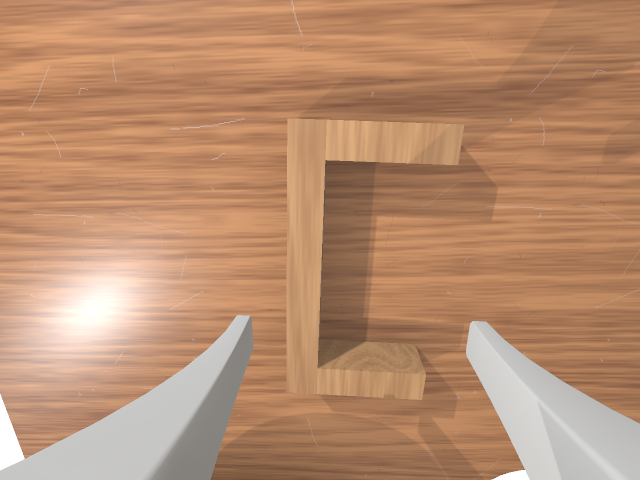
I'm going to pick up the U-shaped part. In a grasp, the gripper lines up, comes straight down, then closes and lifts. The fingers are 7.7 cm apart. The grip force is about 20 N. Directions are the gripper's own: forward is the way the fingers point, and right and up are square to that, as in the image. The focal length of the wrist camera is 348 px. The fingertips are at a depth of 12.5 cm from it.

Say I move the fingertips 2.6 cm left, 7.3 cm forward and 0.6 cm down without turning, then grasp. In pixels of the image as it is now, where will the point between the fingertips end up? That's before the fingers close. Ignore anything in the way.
(304, 269)

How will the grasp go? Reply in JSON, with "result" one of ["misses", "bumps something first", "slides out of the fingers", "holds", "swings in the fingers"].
{"result": "holds"}
